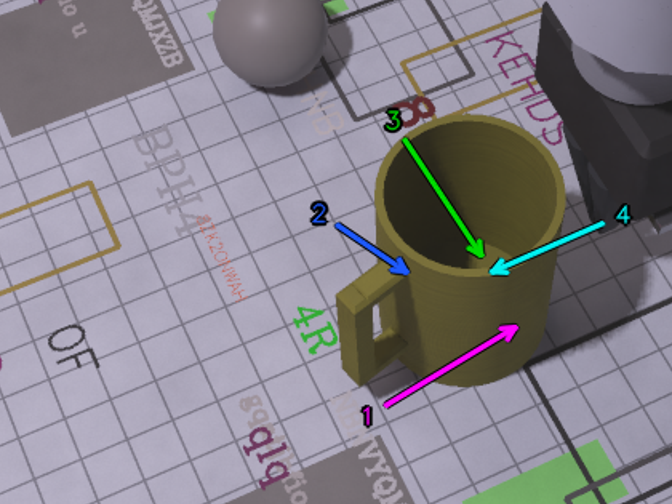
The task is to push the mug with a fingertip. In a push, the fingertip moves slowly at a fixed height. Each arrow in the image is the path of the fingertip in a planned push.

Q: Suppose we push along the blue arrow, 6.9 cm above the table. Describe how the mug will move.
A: It slides, and turns counterclockwise by about 30° (seen from above).
